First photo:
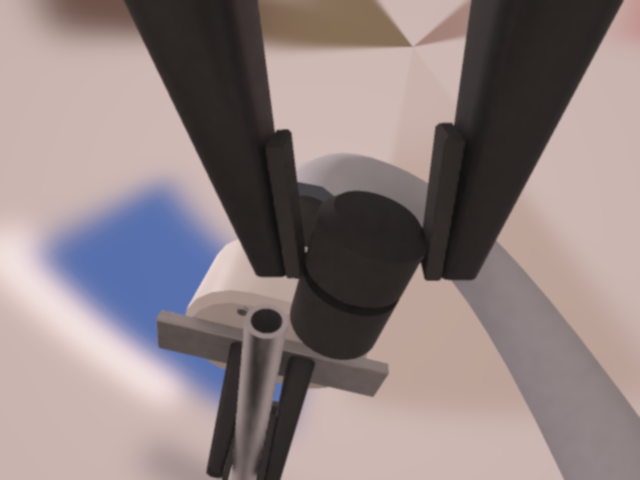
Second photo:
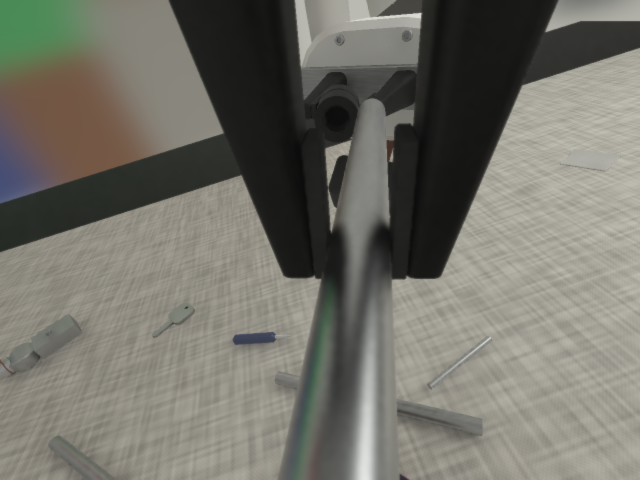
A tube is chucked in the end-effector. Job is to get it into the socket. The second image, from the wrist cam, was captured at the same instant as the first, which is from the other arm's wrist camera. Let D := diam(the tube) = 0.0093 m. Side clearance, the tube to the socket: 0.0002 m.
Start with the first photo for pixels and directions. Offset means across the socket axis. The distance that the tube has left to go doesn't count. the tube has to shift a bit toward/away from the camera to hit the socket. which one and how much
toward, 3.4 mm
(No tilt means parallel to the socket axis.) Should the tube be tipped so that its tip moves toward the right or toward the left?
Its tip should move toward the right.
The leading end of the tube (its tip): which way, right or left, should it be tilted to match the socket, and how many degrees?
Right, 3°
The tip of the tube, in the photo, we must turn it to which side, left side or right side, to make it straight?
right
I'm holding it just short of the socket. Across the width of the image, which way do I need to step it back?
To the right.
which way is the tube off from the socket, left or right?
left
